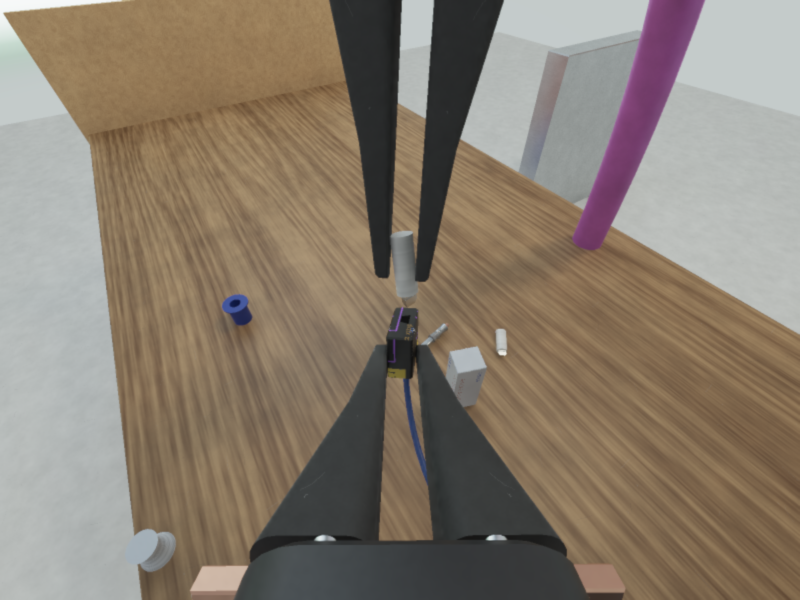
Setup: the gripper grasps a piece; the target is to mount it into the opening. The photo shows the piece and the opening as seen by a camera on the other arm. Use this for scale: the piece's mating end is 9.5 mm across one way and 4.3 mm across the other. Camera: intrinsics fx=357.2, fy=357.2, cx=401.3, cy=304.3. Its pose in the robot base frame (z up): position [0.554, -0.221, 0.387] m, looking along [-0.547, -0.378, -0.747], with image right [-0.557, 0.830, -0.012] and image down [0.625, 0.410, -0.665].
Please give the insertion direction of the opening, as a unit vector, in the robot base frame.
[0.31, 0.20, -0.93]
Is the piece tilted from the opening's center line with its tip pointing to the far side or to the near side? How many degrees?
1° to the near side
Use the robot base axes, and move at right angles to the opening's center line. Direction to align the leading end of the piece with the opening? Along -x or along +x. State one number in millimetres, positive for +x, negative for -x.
+3.4
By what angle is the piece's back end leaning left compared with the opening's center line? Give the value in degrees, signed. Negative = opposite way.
+6
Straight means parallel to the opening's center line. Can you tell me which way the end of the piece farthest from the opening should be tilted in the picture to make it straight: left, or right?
Right
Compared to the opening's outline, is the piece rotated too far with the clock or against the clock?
with
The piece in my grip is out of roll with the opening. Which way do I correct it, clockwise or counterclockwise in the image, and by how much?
Counterclockwise, by 32°.
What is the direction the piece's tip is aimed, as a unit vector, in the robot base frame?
[0.27, 0.30, -0.91]
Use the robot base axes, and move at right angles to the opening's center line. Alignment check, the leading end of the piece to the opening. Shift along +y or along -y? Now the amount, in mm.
0.3 mm -y
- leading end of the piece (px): [409, 304]
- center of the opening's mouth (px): [405, 319]
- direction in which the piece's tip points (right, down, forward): [0.11, 0.90, 0.42]
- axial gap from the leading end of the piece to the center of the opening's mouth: 7.5 mm
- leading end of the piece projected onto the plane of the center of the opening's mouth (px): [409, 316]
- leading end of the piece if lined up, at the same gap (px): [405, 307]
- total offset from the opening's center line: 3.5 mm
